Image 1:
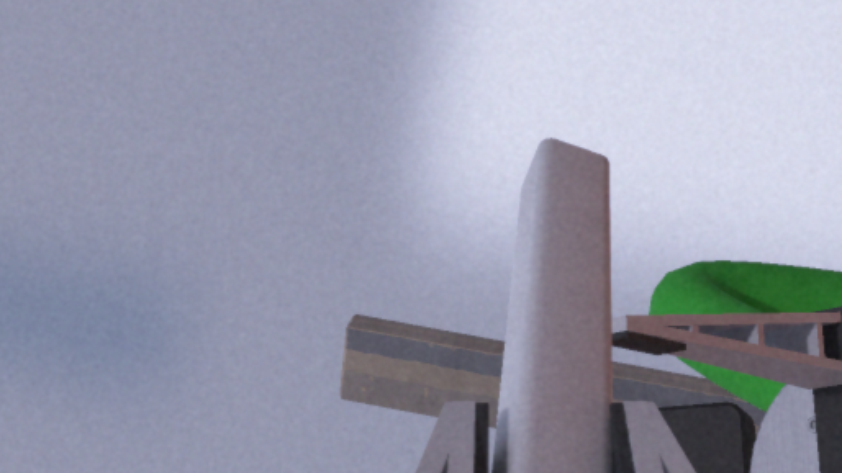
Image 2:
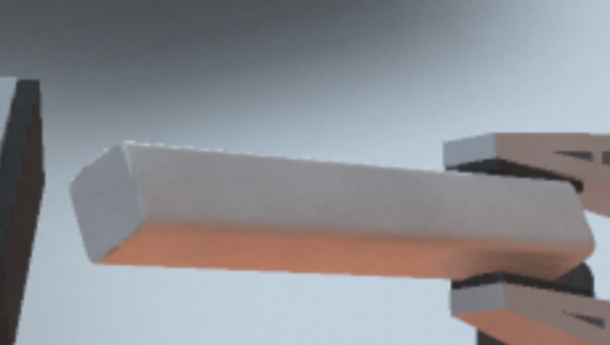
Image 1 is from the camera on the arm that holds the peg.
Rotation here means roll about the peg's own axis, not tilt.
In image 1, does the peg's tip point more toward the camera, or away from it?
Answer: away
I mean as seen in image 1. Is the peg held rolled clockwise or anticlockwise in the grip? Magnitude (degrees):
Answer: 19 degrees clockwise
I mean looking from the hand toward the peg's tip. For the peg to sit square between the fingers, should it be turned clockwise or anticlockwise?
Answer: anticlockwise
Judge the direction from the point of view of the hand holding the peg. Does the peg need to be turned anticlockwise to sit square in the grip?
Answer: yes
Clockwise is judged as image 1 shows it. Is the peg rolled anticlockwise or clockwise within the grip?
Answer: clockwise
